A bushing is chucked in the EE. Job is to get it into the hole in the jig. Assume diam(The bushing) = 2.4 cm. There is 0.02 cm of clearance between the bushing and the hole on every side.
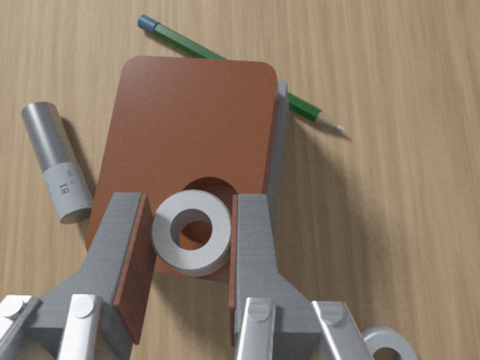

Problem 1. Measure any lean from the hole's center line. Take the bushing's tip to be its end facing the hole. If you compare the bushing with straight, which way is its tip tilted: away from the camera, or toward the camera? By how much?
Away from the camera, 6 degrees

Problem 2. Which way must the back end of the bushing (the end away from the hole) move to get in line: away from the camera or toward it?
Away from the camera

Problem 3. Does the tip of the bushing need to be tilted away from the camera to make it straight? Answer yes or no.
no

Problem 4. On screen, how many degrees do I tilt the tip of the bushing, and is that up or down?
9°, up

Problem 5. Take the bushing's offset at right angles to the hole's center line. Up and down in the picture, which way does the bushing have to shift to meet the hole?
Up
